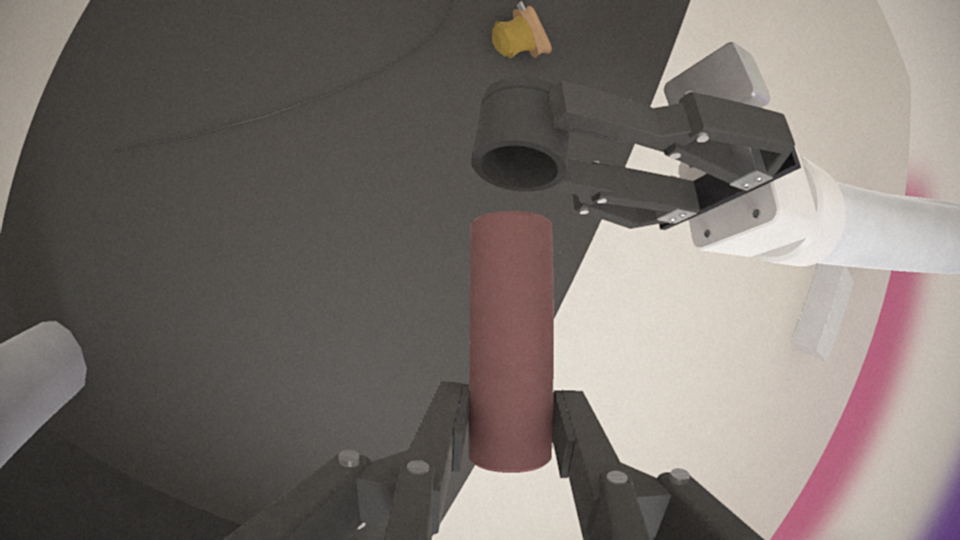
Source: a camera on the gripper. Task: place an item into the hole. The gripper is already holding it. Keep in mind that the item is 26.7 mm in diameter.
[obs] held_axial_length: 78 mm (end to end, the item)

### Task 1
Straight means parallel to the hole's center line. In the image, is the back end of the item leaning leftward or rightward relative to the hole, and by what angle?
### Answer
Rightward, 7°

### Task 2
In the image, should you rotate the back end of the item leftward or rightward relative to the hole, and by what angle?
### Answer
Leftward, 7°

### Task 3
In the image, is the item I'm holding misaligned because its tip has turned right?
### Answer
No

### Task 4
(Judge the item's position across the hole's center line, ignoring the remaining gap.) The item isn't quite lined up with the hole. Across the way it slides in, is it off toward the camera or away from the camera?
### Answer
toward

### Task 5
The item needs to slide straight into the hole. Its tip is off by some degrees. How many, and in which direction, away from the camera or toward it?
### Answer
9 degrees, toward the camera.

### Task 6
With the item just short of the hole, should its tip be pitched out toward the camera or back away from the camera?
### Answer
Back away from the camera

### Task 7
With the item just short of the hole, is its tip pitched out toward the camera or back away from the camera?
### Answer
Out toward the camera
